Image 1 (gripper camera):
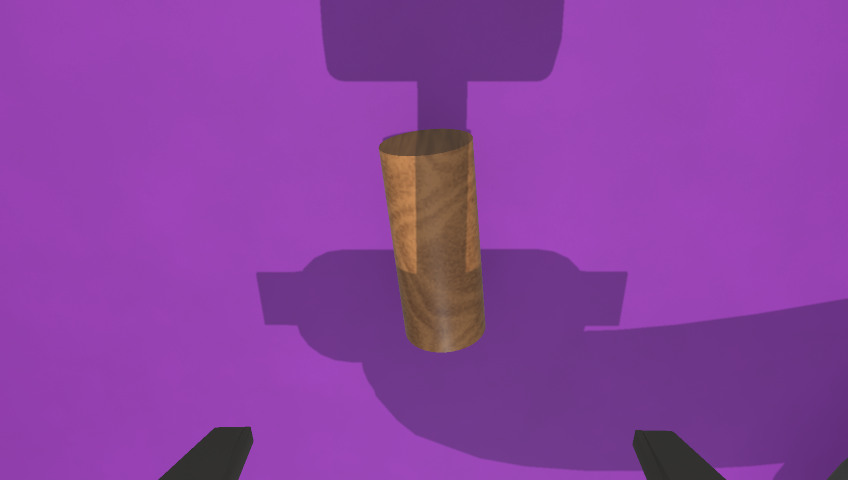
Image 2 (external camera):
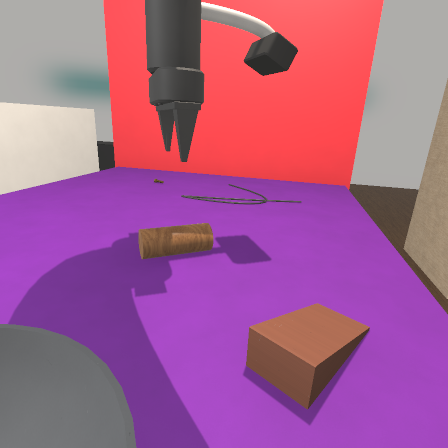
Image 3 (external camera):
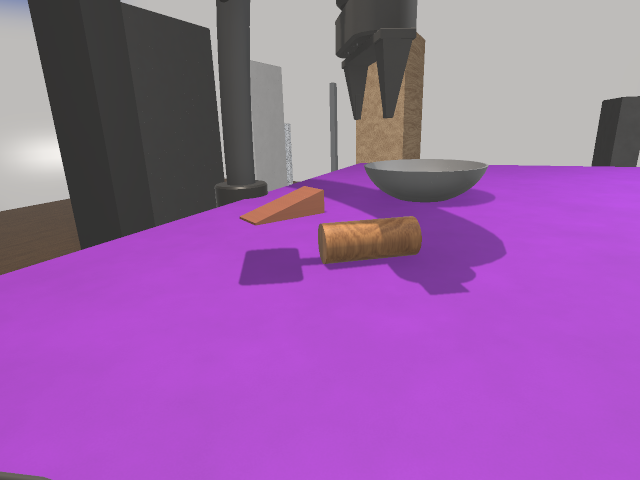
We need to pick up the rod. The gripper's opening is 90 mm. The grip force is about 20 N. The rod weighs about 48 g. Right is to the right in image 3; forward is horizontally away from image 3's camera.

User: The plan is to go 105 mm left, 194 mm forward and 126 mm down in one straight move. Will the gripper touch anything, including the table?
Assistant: Yes
